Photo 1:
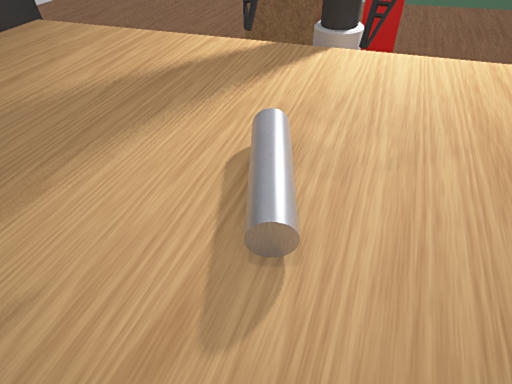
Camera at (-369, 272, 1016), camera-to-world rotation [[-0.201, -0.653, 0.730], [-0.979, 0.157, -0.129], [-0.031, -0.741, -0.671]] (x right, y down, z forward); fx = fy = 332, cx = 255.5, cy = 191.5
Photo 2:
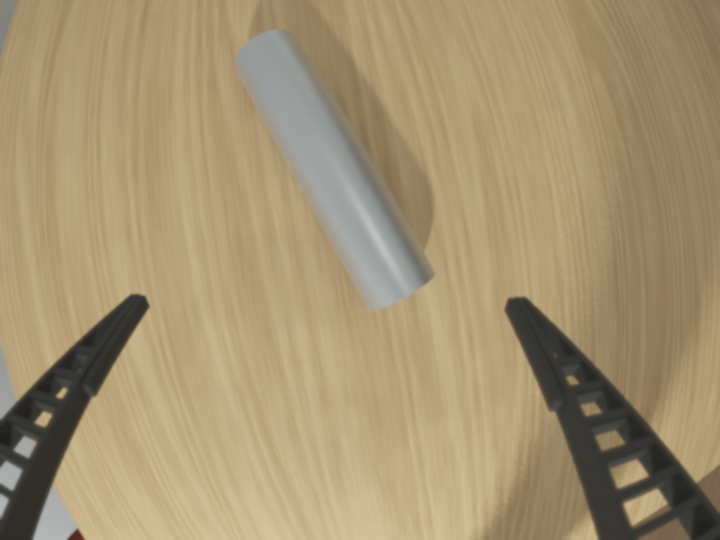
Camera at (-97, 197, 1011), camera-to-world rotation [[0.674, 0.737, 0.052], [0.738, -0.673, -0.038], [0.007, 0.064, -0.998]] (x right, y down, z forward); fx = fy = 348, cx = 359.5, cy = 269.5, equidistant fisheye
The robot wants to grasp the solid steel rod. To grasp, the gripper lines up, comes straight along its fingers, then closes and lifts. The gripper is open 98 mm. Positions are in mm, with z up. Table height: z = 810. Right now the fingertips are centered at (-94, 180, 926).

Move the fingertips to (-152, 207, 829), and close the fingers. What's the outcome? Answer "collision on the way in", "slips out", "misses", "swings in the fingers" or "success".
slips out

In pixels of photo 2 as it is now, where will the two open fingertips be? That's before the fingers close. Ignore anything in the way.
(217, 164) and (394, 160)

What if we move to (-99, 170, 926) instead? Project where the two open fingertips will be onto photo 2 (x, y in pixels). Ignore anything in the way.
(121, 310) and (466, 317)

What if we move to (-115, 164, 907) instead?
(119, 277) and (399, 279)

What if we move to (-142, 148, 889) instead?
(93, 253) and (307, 250)

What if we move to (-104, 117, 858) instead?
(142, 346) and (326, 357)
